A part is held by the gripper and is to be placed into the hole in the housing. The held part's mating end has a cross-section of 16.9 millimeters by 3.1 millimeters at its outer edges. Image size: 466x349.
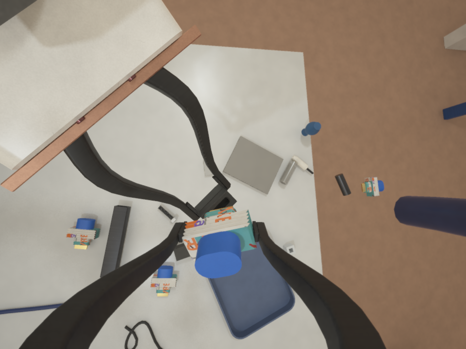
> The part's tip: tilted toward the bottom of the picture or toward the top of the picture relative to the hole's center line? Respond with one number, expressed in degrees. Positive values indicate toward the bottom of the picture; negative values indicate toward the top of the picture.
-18.2
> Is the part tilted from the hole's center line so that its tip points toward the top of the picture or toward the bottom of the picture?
Up
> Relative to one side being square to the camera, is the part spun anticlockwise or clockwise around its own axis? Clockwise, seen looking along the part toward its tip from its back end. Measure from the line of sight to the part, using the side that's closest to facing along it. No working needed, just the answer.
Anticlockwise
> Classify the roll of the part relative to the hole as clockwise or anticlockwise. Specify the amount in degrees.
23.6° clockwise
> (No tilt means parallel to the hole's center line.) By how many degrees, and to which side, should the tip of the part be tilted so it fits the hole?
19.1° to the left
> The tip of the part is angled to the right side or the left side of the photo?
It is angled to the right side.
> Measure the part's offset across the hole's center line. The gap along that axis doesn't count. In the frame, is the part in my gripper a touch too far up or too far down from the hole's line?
up
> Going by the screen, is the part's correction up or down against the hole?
The correction is down on the screen.
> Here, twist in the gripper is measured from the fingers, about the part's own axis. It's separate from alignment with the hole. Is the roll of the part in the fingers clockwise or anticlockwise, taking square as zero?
Anticlockwise
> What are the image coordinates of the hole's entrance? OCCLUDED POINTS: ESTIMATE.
(219, 209)
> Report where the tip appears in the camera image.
(221, 210)
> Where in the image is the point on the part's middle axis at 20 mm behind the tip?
(220, 231)
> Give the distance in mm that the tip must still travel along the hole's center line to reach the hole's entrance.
8.5 mm
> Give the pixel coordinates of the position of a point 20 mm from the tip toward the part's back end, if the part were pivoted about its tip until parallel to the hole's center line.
(232, 220)
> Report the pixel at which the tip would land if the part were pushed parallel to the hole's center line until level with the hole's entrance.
(217, 206)
